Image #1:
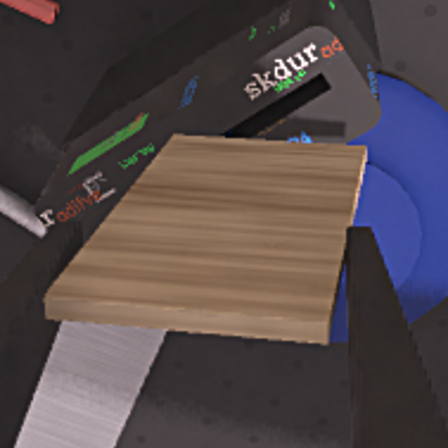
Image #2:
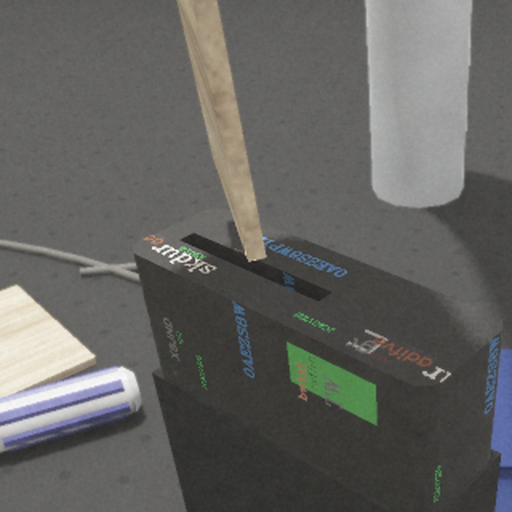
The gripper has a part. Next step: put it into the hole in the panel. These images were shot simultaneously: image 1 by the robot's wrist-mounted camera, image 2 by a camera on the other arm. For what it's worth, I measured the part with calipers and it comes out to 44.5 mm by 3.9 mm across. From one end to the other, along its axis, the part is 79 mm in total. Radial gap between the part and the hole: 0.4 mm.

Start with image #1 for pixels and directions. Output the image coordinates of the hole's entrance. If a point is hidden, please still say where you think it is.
[247, 128]
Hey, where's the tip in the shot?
[268, 147]
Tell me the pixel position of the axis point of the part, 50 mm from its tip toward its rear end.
[222, 239]
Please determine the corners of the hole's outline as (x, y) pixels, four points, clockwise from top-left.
[166, 167], [321, 72], [332, 88], [178, 182]
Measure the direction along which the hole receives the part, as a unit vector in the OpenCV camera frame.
[0.04, -0.43, 0.90]
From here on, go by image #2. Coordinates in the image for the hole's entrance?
[251, 264]
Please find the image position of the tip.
[237, 203]
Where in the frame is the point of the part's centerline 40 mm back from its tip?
[198, 20]
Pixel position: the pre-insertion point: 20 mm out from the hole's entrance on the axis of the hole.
[240, 182]
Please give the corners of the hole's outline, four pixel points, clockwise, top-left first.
[178, 240], [193, 232], [332, 292], [318, 301]
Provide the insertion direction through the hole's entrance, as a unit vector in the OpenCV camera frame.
[0.01, 0.78, 0.62]
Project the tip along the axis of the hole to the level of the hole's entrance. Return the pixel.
[244, 253]
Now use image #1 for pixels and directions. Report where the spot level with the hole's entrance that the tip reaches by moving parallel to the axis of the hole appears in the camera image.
[271, 126]
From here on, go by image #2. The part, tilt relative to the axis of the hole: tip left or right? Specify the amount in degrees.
Right, 3 degrees
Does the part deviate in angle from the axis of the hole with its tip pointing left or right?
Right
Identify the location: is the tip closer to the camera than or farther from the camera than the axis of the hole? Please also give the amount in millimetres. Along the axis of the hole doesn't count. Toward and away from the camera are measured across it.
Farther, 5.6 mm
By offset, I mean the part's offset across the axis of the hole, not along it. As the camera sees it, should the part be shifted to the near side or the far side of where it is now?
the near side
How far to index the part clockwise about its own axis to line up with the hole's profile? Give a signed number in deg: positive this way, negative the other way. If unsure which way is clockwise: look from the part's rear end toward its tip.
-34
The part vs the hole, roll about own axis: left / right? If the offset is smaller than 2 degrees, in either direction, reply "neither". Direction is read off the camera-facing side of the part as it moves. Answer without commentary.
Left
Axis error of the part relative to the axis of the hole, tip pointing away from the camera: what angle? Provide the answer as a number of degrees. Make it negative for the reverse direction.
7
